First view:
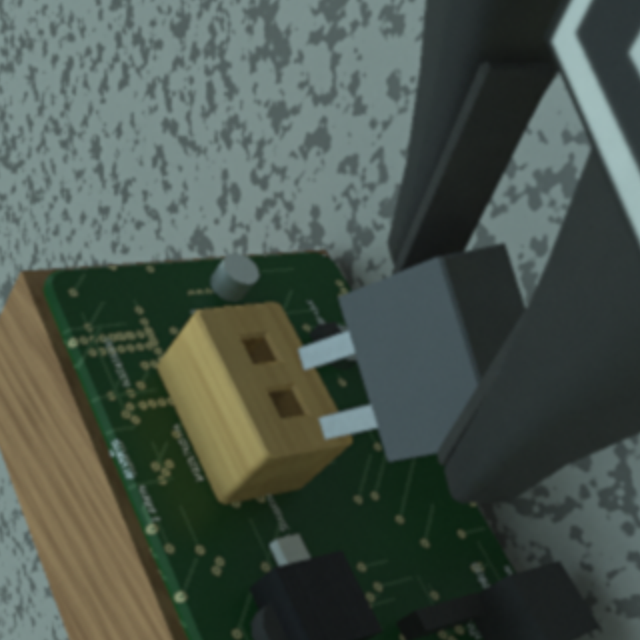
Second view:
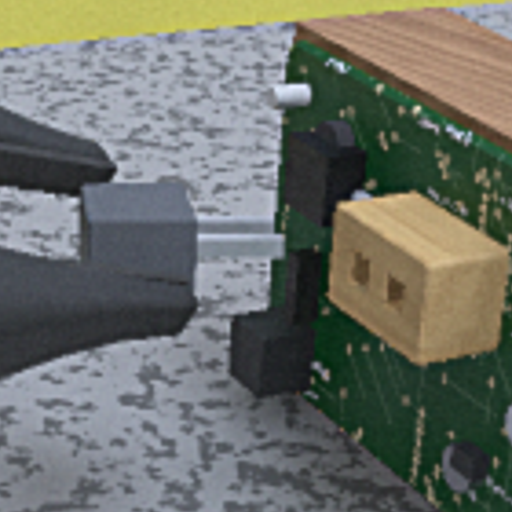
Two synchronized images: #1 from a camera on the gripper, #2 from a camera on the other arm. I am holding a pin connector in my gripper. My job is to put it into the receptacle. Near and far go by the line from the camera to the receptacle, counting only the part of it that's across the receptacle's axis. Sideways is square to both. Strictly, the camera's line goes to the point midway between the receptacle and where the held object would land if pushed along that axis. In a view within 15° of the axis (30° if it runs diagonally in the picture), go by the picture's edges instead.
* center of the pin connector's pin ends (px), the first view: [319, 391]
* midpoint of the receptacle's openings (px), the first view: [274, 374]
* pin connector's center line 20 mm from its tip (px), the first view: [462, 350]
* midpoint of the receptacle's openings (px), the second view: [375, 282]
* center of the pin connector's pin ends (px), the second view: [277, 236]
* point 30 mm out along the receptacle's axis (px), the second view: [164, 318]
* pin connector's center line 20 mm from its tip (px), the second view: [119, 235]
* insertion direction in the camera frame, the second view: [0.92, -0.13, 0.37]
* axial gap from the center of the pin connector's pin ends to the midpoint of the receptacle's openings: 9.9 mm
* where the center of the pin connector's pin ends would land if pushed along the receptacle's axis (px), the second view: [343, 226]
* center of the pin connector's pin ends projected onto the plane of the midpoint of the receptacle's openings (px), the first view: [275, 436]
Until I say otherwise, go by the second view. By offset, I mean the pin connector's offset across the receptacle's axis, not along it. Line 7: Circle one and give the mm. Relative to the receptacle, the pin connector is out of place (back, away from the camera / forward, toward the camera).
Back, away from the camera, 5.5 mm
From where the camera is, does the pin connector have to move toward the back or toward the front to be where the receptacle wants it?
front
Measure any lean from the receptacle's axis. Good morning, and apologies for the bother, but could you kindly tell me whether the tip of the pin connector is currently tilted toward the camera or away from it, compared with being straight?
Toward
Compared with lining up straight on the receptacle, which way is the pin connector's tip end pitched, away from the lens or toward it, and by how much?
Toward the lens, 20°
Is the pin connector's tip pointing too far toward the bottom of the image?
Yes
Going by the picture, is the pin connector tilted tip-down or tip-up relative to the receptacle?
tip-down
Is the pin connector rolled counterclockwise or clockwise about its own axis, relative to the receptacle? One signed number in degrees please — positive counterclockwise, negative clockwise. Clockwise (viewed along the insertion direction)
6
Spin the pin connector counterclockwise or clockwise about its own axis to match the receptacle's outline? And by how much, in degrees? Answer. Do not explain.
clockwise, 6°
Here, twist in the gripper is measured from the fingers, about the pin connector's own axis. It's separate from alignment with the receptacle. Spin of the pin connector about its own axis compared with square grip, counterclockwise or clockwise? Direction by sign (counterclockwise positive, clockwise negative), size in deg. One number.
28
